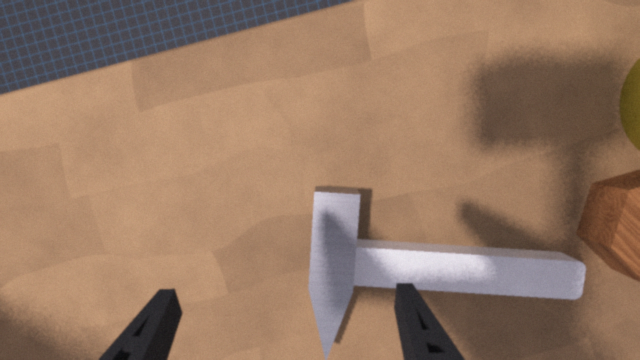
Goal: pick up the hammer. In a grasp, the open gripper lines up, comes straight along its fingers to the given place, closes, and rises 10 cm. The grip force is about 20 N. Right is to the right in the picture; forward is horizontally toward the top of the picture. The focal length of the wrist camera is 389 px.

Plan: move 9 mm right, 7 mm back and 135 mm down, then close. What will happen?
It's held firmly, and lifts cleanly.

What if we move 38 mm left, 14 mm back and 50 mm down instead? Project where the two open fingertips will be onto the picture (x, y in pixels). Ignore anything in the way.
(133, 282) and (283, 278)

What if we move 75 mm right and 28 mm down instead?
(411, 270) and (587, 265)
